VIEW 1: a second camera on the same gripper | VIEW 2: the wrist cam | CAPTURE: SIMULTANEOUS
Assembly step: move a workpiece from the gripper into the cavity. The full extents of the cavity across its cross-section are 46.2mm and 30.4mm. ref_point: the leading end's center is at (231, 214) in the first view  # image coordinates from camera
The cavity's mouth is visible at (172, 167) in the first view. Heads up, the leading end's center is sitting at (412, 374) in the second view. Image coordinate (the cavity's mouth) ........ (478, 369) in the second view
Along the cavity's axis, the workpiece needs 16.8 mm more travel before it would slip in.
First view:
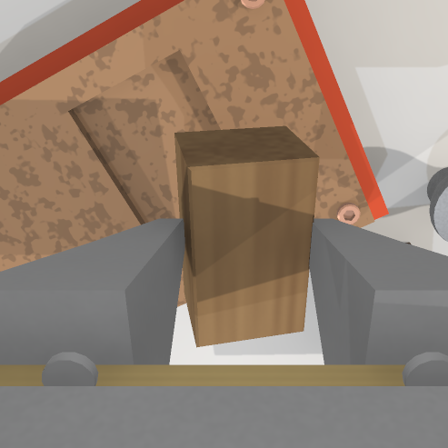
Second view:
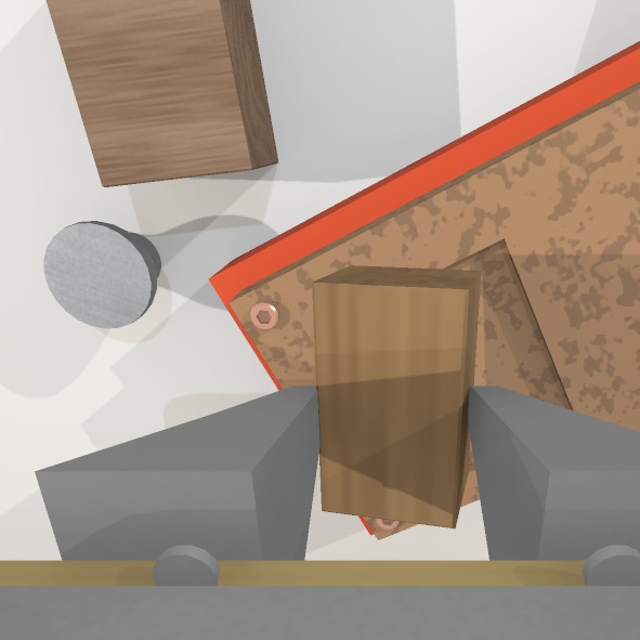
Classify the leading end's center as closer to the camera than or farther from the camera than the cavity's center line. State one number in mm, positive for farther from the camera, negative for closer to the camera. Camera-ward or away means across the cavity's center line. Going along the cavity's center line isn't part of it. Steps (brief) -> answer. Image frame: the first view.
The first view: leading end at (231, 214), cavity at (172, 167)
The second view: leading end at (412, 374), cavity at (478, 369)
Let g be the gap along the axis, d the offset away from the first view's camera, and s the offset to the right in the first view
s ≈ 15.8 mm
In the first view it looks 4.0 mm out along the axis: 0.32 g + 0.93 d - 0.19 s = 4.0
In the second view it looks -3.5 mm out along the axis: 0.39 g - 0.74 d - 0.55 s = -3.5
Solving: g = 16.7 mm, d = 1.8 mm
Answer: 1.8

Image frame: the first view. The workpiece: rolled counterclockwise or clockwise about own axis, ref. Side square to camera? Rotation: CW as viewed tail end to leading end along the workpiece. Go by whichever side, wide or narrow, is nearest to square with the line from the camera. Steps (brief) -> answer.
Across its leading end, its midline runs from (181, 218) to (278, 209)
Square to the camera, that would run from (186, 235) to (275, 192)
So it's rolled about 23° clockwise
Answer: Clockwise

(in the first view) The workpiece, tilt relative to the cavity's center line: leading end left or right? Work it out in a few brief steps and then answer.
Leading end at (231, 214)
20 mm back along its center line: (253, 260)
If it were straight, that would be at (229, 255)
The difference has a component of 25.2 px right
At about 5.29 px/mm, that's 25.2 / 5.29 = 4.8 mm
Its tail end leans asin(4.8 / 20) = 14° that way, so its leading end points left
Answer: Left

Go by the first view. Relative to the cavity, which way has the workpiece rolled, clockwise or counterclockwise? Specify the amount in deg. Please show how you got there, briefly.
Across its leading end, its midline runs from (181, 218) to (278, 209)
Matched to the cavity, that would run from (188, 238) to (274, 190)
So it's rolled about 26° clockwise
Answer: Clockwise, 26°

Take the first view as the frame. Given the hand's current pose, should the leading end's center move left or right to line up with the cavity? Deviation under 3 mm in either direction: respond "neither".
Left

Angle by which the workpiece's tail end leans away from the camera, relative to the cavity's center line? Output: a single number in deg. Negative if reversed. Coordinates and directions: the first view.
1
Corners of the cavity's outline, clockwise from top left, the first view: (68, 111), (179, 49), (267, 219), (166, 264)
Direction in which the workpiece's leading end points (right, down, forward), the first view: [-0.23, -0.48, 0.84]
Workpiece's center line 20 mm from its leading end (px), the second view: (387, 412)
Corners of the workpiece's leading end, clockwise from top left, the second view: (353, 268), (478, 273), (465, 471), (356, 459)
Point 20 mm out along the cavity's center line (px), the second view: (492, 408)
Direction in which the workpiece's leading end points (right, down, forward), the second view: [0.23, -0.36, 0.90]
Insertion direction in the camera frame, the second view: [0.00, -0.44, 0.90]
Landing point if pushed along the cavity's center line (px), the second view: (409, 344)
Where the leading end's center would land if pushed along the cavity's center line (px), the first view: (232, 189)
